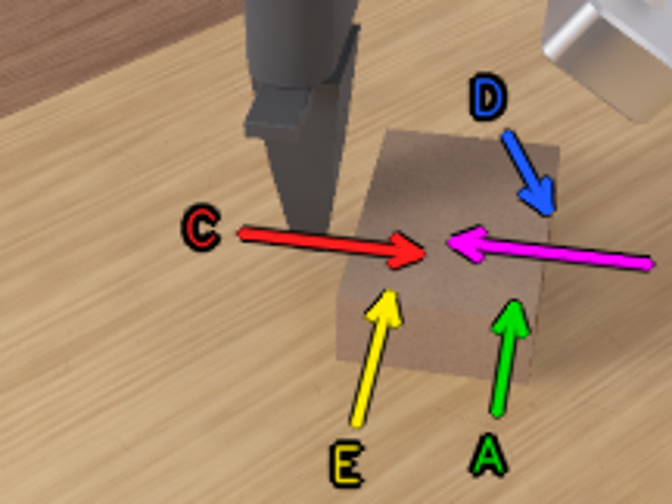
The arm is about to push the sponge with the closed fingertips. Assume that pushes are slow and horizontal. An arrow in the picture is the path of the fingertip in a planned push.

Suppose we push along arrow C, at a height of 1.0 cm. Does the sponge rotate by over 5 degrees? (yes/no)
no
